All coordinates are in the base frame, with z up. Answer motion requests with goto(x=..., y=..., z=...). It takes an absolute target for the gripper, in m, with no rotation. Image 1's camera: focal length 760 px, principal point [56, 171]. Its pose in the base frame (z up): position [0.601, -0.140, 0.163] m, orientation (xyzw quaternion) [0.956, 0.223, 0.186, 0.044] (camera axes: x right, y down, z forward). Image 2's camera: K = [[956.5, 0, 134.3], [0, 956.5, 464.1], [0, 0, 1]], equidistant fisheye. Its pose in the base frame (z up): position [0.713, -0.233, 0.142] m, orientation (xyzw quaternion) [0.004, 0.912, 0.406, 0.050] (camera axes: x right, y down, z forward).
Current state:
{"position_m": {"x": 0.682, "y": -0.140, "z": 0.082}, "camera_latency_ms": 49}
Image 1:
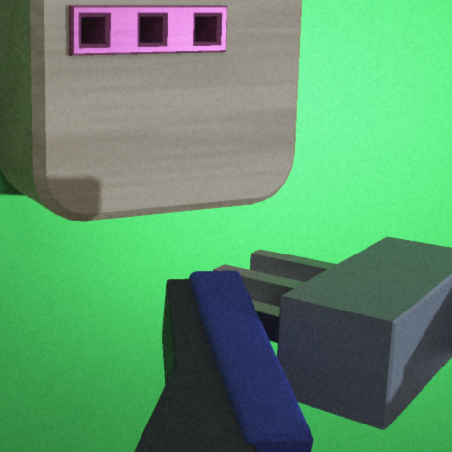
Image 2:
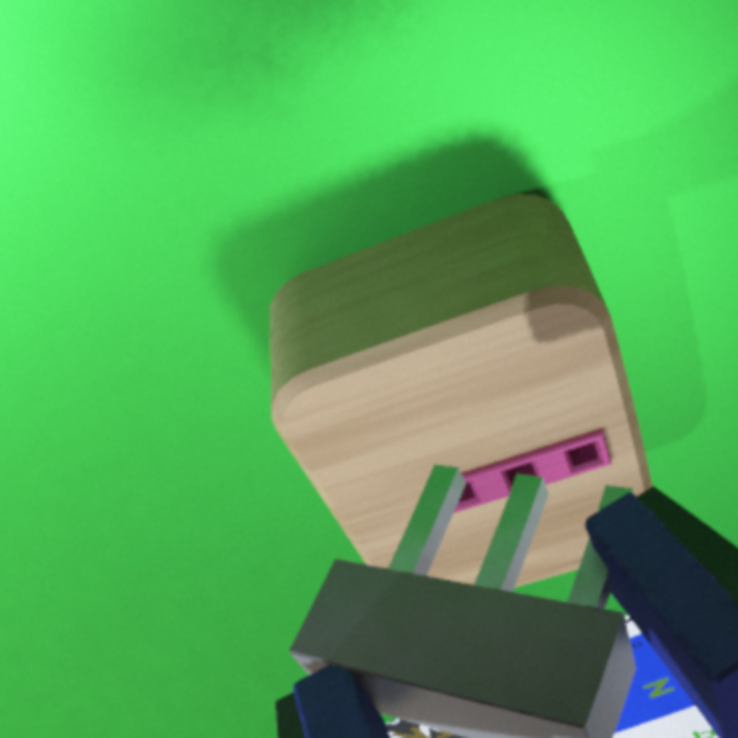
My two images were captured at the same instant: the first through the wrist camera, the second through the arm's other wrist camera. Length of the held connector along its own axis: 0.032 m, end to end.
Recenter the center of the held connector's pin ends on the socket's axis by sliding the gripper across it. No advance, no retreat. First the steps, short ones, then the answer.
Now at {"x": 0.682, "y": -0.140, "z": 0.082}
Move by {"x": -0.014, "y": 0.036, "z": 0.000}
x: 0.682 - 0.014 = 0.668
y: -0.140 + 0.036 = -0.104
z: 0.082 + 0.000 = 0.082
Final answer: goto(x=0.668, y=-0.104, z=0.082)
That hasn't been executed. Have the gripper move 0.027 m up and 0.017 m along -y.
goto(x=0.682, y=-0.157, z=0.109)
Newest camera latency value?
49 ms
